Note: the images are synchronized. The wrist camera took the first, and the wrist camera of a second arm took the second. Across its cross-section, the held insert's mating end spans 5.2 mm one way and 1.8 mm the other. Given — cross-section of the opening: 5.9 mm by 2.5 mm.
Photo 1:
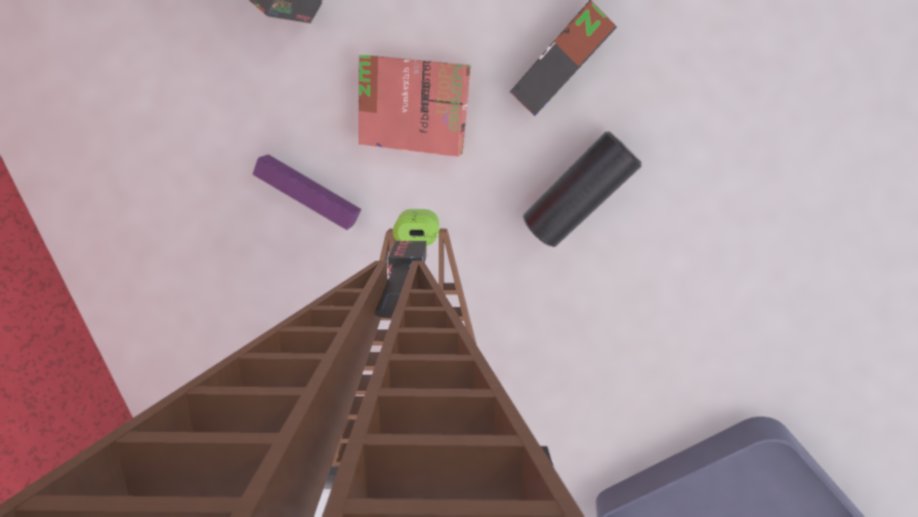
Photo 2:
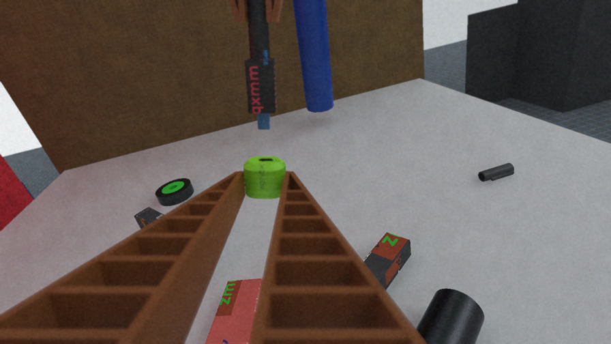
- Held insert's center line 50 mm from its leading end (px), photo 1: (396, 292)
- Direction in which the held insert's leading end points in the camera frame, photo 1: [0.01, -0.31, 0.95]
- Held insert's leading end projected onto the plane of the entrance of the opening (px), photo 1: (416, 232)
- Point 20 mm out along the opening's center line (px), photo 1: (411, 247)
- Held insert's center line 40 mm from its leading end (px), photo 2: (258, 24)
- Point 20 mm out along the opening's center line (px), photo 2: (263, 115)
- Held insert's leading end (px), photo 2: (264, 129)
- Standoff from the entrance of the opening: 14.1 mm
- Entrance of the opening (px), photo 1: (416, 232)
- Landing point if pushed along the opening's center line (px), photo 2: (265, 159)
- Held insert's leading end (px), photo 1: (413, 242)
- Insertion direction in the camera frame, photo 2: [0.00, 0.91, 0.42]

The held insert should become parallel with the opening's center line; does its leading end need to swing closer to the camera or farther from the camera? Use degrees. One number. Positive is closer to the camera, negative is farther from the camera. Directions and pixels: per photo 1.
0
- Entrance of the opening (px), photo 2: (265, 159)
